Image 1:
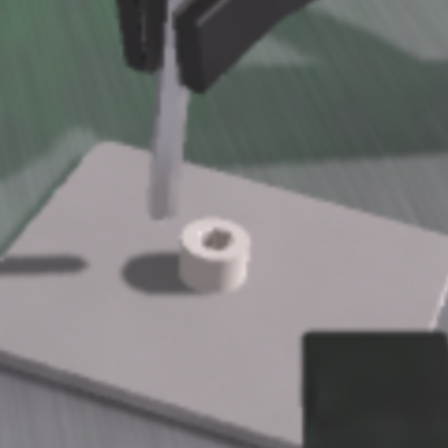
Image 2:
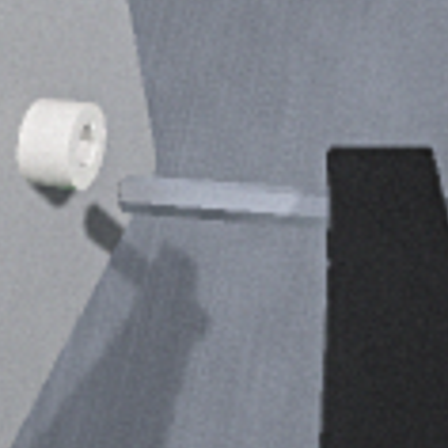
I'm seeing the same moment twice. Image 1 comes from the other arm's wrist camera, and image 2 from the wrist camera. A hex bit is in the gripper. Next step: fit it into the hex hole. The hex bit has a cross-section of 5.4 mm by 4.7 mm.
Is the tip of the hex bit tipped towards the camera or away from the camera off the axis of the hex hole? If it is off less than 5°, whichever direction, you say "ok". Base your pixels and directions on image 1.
ok
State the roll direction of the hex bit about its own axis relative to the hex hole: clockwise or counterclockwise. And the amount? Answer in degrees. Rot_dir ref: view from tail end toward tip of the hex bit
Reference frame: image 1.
Hard to tell from this view: somewhere between 15° clockwise and 14° counterclockwise. A closer look or another angle would help.
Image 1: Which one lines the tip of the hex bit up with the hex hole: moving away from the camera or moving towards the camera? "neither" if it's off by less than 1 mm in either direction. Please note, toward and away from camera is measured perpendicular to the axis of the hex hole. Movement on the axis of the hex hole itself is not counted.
Towards
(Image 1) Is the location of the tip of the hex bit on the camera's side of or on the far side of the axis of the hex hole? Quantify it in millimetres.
Far side, 1.5 mm
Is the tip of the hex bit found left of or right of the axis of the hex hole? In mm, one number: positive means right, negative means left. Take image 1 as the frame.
-9.8
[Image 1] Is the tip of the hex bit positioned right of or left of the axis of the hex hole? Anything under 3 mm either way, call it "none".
Left
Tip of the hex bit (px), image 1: x=161, y=213
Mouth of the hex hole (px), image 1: x=215, y=238
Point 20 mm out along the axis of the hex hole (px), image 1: x=226, y=143
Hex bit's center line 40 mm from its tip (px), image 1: x=178, y=15
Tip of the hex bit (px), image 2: x=123, y=193
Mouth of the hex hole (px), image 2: x=87, y=146
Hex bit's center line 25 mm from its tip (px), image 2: x=291, y=206
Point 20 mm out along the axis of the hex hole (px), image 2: x=223, y=160
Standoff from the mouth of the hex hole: 3.2 mm
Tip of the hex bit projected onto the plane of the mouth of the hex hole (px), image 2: x=103, y=191
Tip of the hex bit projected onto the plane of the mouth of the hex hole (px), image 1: x=160, y=228
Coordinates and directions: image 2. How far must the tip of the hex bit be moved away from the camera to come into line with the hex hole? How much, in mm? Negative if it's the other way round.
-7.9
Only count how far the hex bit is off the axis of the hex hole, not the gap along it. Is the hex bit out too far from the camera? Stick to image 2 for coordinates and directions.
Yes
